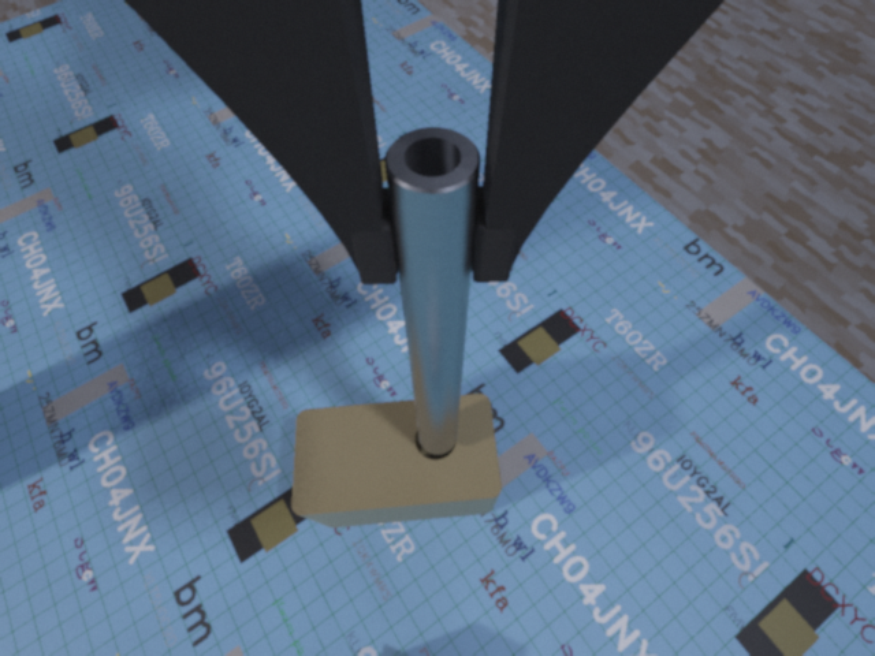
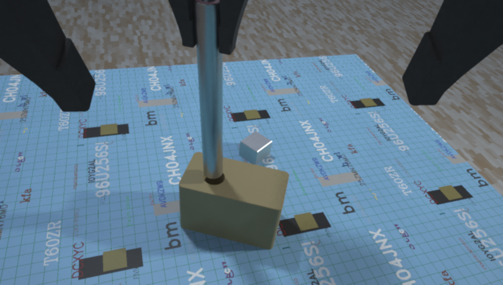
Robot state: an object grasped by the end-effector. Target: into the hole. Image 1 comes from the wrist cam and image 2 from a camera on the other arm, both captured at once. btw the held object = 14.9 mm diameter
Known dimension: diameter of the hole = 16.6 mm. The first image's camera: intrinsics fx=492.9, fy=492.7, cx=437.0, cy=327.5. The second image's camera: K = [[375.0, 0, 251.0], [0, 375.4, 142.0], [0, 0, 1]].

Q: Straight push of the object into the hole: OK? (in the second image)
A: Not yet. Tilt the object's top 3° right and 3° to the far side, pivoting on its tip. Shift the object 1.0 mm right. Then slide it straight in.

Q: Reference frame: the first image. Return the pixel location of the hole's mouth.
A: [435, 438]

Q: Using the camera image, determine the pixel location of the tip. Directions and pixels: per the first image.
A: [437, 435]

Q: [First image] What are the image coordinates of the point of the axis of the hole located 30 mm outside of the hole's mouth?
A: [431, 416]

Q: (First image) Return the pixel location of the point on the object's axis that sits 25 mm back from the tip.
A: [437, 412]

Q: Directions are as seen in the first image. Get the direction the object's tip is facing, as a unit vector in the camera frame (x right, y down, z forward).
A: [0.01, 0.51, 0.86]

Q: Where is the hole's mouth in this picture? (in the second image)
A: [214, 177]

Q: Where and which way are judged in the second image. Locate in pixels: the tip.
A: [213, 171]

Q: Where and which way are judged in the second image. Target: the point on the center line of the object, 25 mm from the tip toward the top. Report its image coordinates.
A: [212, 148]

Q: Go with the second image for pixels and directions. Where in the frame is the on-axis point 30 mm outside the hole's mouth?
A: [215, 148]

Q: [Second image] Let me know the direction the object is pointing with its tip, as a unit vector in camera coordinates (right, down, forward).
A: [-0.05, 0.73, 0.68]

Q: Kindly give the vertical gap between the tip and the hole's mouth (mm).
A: 5.6 mm

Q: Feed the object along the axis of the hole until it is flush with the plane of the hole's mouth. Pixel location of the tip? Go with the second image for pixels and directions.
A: [212, 176]

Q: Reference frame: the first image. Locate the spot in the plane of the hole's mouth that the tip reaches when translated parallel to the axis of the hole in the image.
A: [438, 439]
